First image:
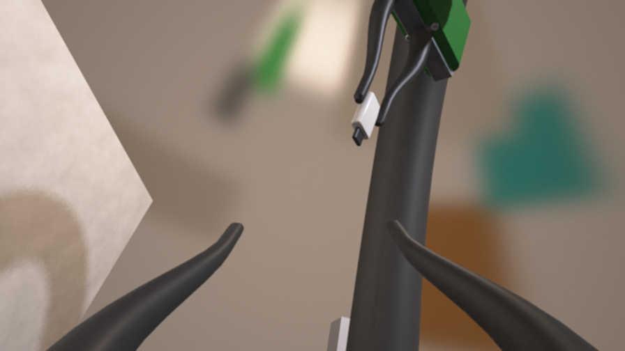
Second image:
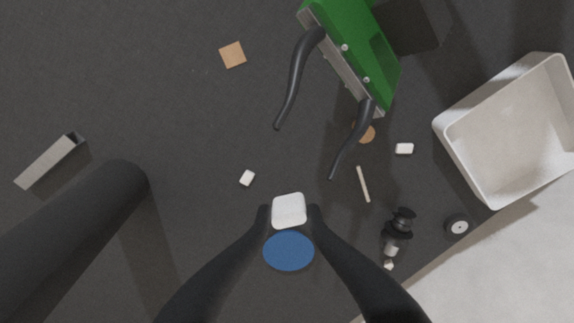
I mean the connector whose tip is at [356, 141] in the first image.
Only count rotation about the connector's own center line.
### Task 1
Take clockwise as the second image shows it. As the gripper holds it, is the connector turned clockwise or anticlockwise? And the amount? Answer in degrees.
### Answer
13° anticlockwise

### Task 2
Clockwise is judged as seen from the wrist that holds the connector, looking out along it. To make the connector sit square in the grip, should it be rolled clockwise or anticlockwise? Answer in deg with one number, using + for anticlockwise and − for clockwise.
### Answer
-13

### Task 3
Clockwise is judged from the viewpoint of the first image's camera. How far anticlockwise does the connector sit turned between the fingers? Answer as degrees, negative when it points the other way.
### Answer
-13

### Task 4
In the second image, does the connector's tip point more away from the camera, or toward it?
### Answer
away

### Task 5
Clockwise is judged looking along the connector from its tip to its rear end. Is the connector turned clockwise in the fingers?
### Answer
yes
